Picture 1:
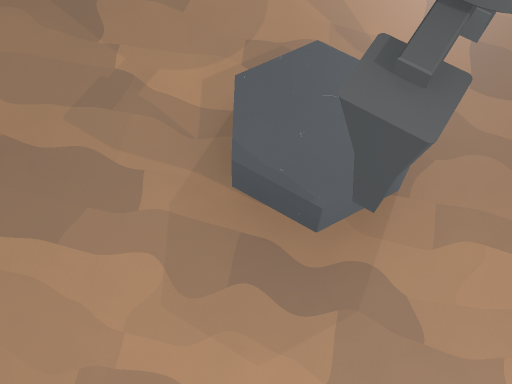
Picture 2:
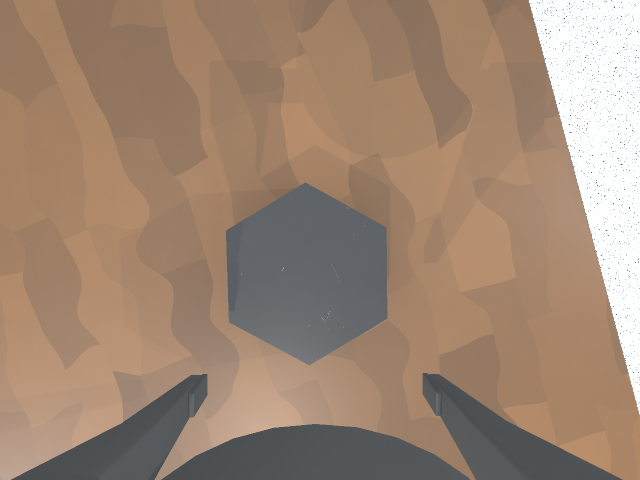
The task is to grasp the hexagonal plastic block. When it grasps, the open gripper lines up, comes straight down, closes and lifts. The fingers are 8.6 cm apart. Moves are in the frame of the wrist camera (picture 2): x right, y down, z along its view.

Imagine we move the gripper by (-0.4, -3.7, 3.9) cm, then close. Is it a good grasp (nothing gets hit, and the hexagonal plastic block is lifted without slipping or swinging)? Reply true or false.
true
